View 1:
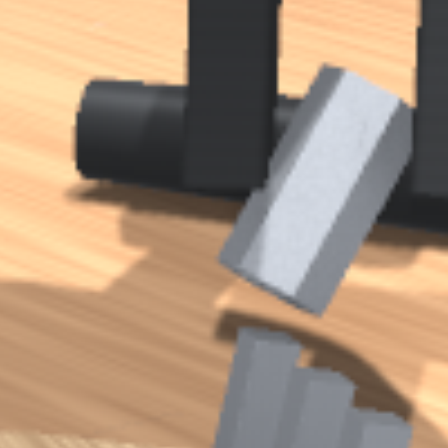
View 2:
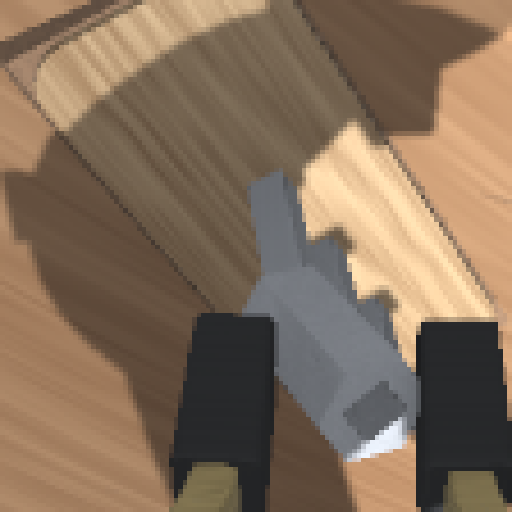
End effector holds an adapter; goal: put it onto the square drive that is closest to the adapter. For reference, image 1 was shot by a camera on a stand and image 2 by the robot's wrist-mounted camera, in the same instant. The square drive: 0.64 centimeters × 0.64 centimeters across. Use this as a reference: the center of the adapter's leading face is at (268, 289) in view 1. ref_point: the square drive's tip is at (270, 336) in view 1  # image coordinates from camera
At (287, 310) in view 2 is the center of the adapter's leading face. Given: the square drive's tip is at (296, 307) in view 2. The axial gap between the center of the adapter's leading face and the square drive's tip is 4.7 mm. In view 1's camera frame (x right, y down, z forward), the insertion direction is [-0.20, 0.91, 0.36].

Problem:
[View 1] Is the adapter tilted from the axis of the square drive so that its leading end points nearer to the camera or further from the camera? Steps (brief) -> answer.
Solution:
If it were straight, the adapter would be seen about 79° from end-on
It's seen about 94° from end-on
Its tail end leans 94 - 79 = 15° further from the camera, so its leading end points nearer to the camera
Answer: nearer
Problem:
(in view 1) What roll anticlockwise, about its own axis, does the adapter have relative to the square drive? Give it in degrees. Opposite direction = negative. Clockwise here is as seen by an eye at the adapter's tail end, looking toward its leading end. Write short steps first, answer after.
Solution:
Across its leading end, its midline runs from (226, 265) to (309, 313)
Matched to the square drive, that would run from (226, 265) to (308, 313)
So it's rolled about 1° clockwise
Answer: -1
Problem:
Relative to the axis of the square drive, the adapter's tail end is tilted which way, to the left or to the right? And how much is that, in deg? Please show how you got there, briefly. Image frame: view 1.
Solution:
Leading end at (268, 289)
20 mm back along its center line: (345, 147)
If it were straight, that would be at (303, 132)
The difference has a component of 44.3 px to the right
At about 8.03 px/mm, that's 44.3 / 8.03 = 5.5 mm
Its tail end leans asin(5.5 / 20) = 16° that way, so its leading end points to the left
Answer: 16° right
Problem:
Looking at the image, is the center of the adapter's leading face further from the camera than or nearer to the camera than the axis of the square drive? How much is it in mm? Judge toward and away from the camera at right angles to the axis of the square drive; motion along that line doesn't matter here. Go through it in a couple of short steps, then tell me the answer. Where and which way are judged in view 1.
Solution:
View 1: leading end at (268, 289), square drive at (270, 336)
View 2: leading end at (287, 310), square drive at (296, 307)
Let g be the gap along the axis, d the offset away from view 1's camera, and s the offset to the right in view 1
s ≈ -1.6 mm
In view 1 it looks 5.6 mm out along the axis: 0.98 g + 0.2 d = 5.6
In view 2 it looks 0.2 mm out along the axis: 0.72 g - 0.69 d + 0.05 s = 0.2
Solving: g = 4.8 mm, d = 4.6 mm
Answer: 4.6 mm further
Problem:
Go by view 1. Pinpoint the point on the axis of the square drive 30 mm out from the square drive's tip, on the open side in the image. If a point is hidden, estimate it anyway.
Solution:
(325, 98)
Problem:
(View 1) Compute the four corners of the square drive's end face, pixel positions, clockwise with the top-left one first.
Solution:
(238, 326), (284, 332), (303, 346), (257, 340)
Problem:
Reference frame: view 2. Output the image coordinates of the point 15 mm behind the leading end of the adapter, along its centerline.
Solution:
(332, 362)
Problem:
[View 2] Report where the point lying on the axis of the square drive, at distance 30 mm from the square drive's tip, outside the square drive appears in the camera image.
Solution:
(330, 470)
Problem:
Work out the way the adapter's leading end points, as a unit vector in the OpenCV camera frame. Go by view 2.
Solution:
[-0.40, -0.23, 0.89]
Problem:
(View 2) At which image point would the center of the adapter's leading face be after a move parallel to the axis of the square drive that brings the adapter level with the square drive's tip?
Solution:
(283, 287)
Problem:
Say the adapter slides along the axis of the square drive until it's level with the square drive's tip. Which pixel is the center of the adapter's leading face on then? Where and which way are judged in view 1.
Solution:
(259, 326)
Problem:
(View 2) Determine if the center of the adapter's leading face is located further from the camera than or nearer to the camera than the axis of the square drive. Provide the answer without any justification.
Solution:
nearer
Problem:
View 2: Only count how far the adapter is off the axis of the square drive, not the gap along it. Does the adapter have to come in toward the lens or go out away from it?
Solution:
out
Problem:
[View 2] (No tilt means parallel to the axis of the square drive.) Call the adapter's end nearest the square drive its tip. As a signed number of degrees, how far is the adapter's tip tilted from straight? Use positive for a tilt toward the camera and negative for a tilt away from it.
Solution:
-14°
